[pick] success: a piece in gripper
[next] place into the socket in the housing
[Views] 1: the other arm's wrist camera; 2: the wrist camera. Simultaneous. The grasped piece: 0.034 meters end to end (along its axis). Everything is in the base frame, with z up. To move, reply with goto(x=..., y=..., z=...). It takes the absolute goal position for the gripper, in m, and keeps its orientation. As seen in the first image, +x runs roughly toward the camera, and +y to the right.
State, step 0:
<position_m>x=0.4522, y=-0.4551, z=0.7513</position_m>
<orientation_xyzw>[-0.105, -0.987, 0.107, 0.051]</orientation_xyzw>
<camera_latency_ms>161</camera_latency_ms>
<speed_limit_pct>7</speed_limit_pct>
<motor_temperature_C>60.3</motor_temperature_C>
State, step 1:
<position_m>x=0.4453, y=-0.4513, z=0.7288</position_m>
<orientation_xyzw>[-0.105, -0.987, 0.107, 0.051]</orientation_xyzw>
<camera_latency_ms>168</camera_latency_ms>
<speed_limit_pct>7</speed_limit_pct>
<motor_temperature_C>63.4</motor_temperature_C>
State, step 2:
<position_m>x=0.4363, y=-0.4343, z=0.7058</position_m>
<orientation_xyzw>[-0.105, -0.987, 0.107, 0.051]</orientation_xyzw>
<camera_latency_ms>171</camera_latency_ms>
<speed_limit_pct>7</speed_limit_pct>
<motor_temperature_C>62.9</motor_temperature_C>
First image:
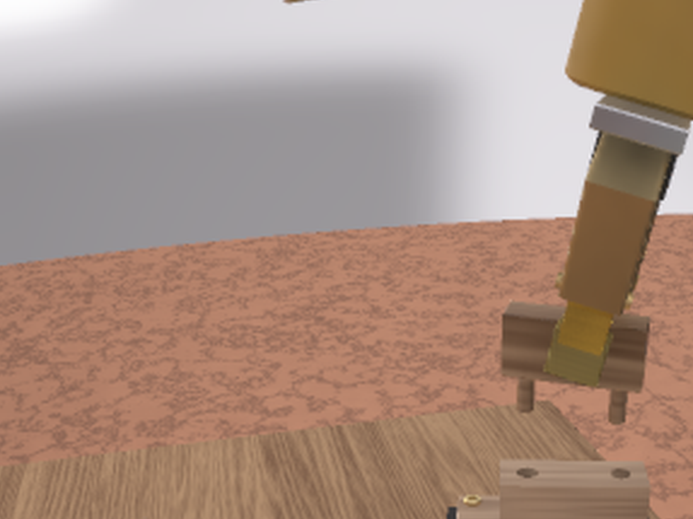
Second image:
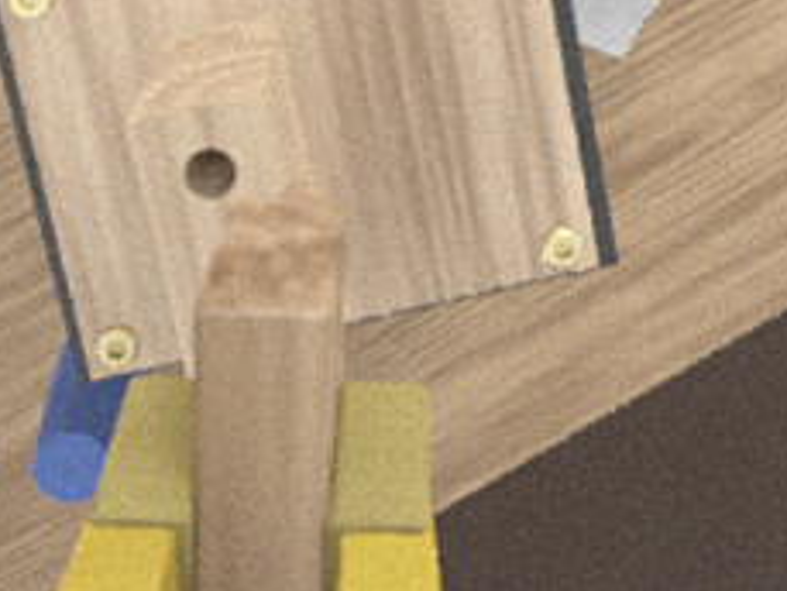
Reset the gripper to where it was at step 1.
goto(x=0.4453, y=-0.4513, z=0.7288)
